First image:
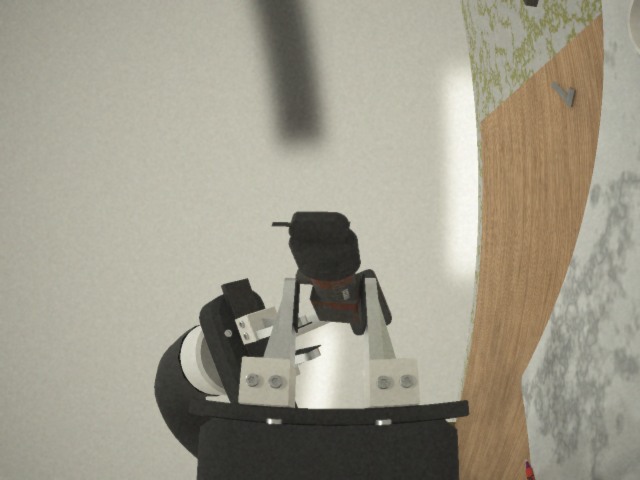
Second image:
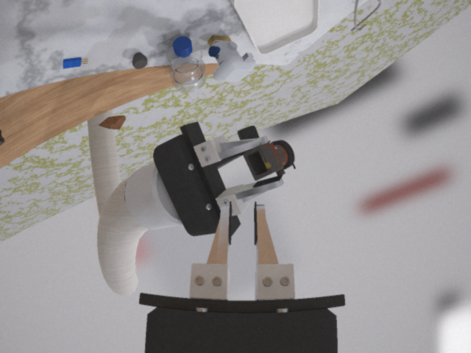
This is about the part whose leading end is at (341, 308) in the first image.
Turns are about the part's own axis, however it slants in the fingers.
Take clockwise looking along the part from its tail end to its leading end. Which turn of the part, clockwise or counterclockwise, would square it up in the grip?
counterclockwise
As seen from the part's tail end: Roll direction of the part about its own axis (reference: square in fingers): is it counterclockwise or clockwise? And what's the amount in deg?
clockwise, 9°
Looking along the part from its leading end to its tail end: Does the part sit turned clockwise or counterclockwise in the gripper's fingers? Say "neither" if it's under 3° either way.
counterclockwise
